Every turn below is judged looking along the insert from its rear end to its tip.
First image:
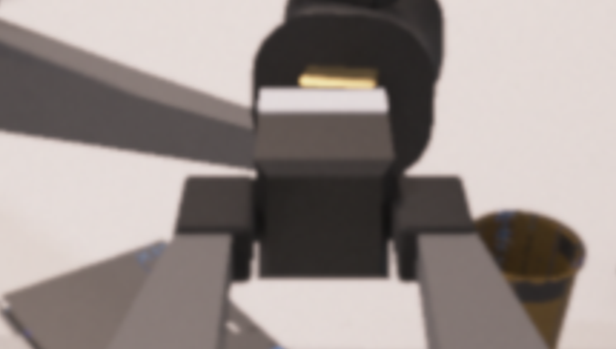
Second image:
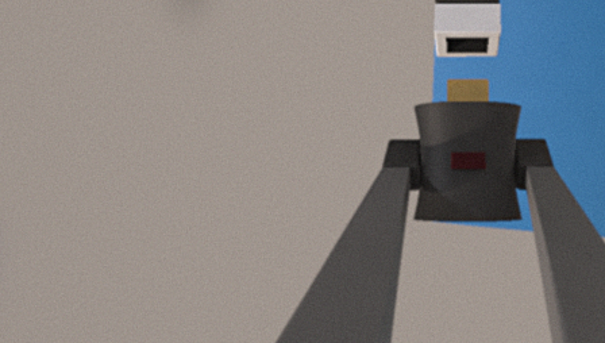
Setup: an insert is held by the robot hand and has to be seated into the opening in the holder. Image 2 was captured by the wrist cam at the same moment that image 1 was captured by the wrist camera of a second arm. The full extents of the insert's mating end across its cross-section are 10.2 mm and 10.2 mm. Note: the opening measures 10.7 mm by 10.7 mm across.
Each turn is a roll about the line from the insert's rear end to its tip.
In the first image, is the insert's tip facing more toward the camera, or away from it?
Toward
